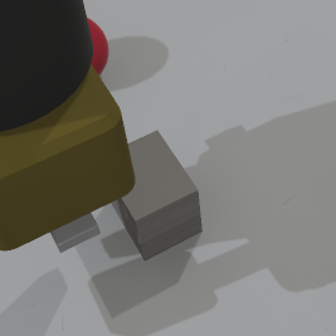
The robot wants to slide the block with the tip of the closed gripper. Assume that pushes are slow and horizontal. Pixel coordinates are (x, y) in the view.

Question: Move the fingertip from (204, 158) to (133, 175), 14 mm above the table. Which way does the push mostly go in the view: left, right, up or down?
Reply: left

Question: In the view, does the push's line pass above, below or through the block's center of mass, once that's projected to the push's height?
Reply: Above it

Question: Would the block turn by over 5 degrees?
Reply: Yes.
